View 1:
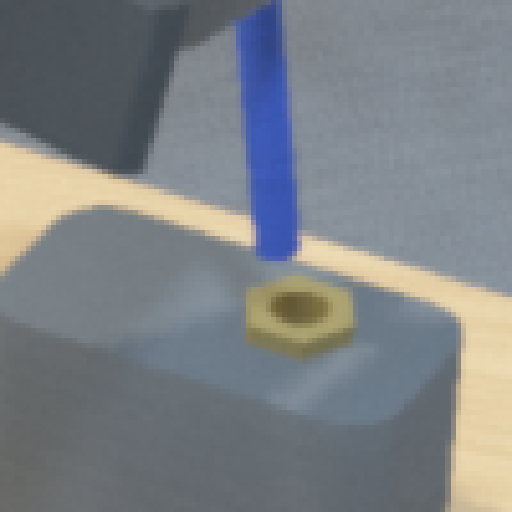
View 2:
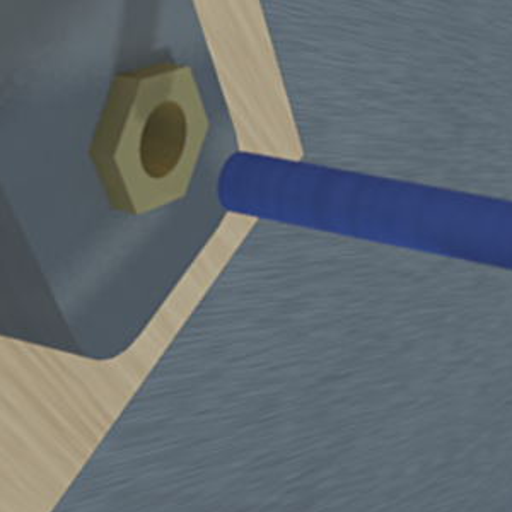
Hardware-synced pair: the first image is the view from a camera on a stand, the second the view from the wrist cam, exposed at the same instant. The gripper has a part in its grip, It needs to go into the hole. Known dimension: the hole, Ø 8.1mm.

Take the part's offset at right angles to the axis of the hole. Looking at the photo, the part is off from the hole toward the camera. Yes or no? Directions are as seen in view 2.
Yes
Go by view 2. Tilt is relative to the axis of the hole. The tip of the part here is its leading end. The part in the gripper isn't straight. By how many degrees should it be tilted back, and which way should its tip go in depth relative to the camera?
6.7°, tip toward the camera
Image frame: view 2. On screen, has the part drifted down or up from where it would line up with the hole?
Down
